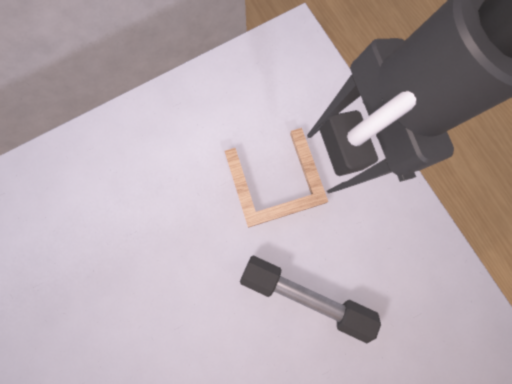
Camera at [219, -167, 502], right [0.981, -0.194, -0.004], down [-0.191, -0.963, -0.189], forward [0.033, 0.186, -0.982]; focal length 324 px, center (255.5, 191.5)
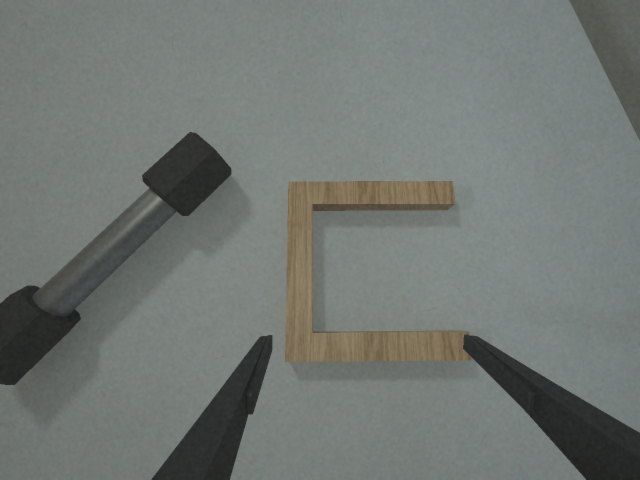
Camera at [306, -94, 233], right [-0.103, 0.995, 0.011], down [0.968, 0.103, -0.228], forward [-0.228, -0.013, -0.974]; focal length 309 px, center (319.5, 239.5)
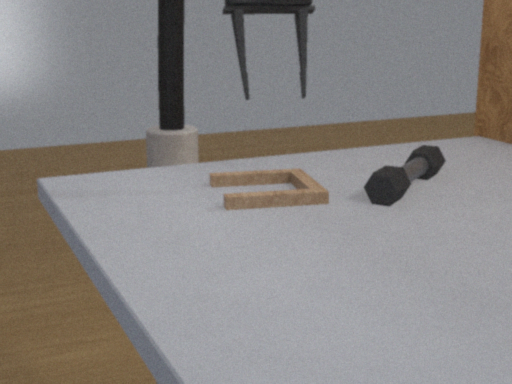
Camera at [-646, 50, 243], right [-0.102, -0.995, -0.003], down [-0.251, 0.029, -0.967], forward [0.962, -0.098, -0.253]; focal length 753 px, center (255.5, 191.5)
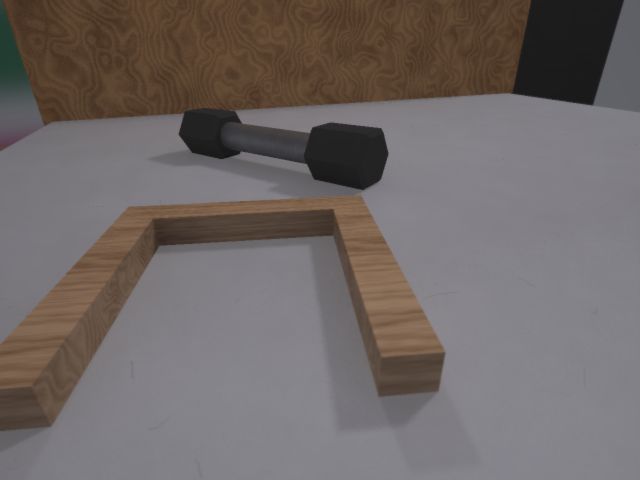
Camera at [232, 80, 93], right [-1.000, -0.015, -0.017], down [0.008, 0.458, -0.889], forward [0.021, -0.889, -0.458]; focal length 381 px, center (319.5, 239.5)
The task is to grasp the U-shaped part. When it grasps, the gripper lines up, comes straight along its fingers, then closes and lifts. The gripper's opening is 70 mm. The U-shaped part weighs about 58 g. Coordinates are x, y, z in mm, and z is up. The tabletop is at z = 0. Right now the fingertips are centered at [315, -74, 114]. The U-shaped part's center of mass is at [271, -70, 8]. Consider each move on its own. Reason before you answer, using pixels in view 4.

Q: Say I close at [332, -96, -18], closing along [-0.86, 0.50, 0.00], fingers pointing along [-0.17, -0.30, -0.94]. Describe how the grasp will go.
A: Open fingertips: [107, 257] and [189, 291]
Their height above the table: -18 mm
Way in: a finger hits the table at [169, 270].
Answer: A finger hits the table on the way in.

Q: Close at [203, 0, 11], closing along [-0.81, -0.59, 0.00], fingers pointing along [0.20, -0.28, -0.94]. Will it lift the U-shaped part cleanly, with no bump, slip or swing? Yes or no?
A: Open fingertips: [329, 433] and [500, 320]
Their height above the table: 11 mm
Way in: clear.
The fingers overlap it by 5 mm from their tips.
They meet a corner or a slope.
That's too steep for friction to hold.
Answer: No
